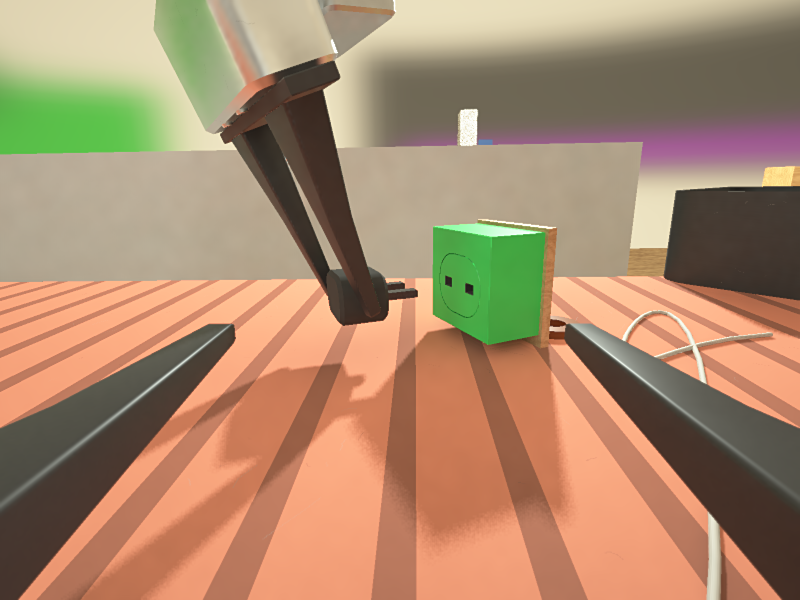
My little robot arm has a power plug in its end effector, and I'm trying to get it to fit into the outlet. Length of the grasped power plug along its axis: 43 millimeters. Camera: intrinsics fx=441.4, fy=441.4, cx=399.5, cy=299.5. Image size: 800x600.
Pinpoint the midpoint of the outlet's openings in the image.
[458, 285]
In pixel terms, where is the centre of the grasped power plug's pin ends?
[409, 288]
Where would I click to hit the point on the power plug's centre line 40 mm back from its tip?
[338, 296]
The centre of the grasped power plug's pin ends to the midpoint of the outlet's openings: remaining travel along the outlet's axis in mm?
26.9 mm
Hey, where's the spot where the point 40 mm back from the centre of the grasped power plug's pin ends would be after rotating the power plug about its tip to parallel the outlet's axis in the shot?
[340, 297]
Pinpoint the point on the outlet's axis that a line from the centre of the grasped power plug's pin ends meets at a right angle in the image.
[415, 290]
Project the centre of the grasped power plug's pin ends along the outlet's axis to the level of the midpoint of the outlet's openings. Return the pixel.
[451, 283]
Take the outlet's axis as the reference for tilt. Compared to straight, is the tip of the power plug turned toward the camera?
Yes
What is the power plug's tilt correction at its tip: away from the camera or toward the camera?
The tip needs 6.8° away from the camera.
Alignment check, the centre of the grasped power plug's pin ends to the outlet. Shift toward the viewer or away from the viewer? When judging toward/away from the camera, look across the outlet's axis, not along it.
toward
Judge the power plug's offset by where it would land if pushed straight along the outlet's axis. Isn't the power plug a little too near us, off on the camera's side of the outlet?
No
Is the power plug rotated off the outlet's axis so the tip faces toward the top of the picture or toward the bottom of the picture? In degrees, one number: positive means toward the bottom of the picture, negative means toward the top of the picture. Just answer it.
+0.9
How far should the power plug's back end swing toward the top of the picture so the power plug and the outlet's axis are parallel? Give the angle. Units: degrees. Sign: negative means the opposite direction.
-0.9
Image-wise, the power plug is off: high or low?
High
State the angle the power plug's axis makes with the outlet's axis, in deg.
6.8°
